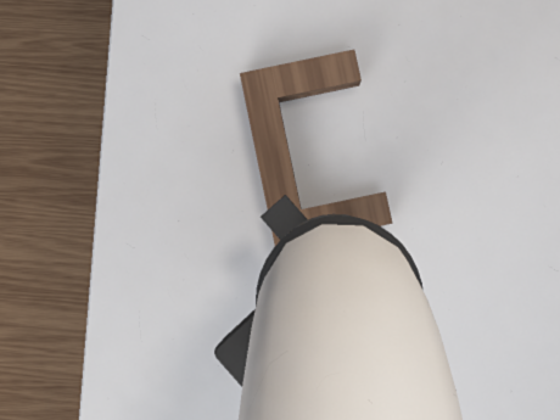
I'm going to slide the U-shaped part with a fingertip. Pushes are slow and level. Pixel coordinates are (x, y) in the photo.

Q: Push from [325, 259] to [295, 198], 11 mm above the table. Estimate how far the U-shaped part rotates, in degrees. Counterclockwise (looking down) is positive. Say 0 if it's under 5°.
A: -8

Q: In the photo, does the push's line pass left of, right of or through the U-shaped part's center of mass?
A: Left of it

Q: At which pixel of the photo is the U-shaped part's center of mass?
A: [302, 151]

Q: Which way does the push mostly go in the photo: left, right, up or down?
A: up
